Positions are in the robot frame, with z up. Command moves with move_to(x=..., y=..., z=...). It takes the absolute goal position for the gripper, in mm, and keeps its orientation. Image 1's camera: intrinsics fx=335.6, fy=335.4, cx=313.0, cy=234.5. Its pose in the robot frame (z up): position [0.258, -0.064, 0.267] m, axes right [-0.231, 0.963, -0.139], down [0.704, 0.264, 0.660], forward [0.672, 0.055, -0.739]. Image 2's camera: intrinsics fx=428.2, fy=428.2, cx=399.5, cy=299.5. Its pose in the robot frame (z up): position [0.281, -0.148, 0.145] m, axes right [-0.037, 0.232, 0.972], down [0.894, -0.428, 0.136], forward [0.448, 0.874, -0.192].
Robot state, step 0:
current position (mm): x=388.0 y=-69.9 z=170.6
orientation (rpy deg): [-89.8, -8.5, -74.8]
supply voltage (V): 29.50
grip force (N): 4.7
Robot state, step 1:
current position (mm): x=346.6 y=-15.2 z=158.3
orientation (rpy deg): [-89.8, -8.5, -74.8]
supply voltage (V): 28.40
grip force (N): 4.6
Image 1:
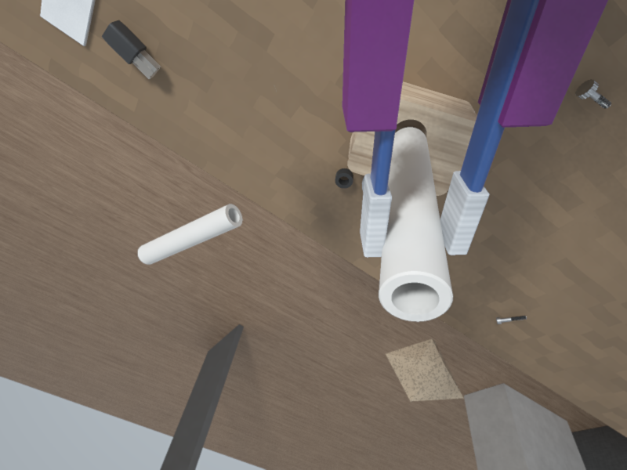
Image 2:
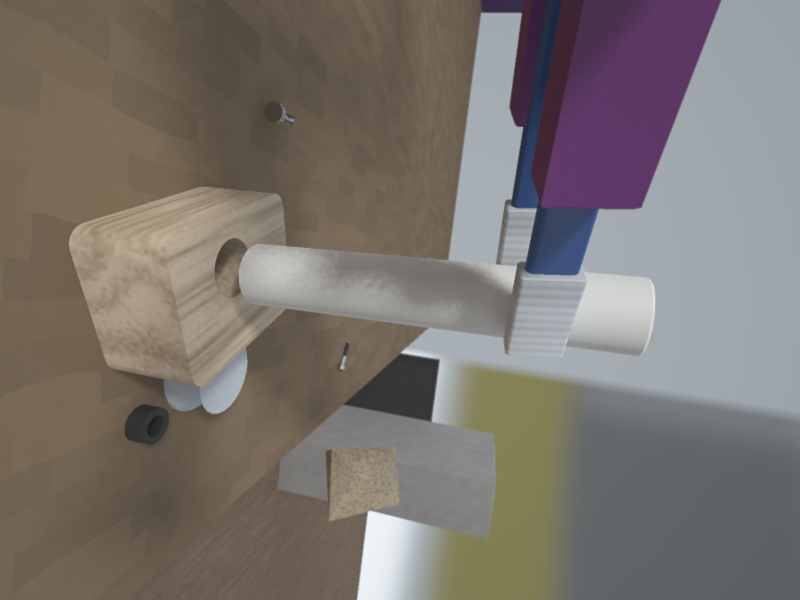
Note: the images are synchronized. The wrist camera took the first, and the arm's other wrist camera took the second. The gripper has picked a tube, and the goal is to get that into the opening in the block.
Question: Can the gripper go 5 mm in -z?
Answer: move_to(x=346.6, y=-15.2, z=153.3)
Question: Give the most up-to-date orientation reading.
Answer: [-89.8, -8.5, -74.8]
